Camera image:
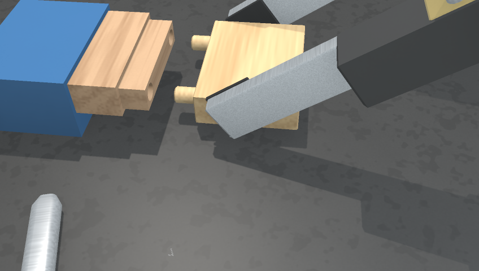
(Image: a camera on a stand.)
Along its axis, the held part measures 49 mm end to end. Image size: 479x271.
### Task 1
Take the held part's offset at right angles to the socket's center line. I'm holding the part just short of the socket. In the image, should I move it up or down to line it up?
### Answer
up

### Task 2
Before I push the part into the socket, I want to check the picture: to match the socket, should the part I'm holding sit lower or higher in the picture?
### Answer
higher

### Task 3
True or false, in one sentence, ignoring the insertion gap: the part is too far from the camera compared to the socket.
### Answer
True, it is too far from the camera.
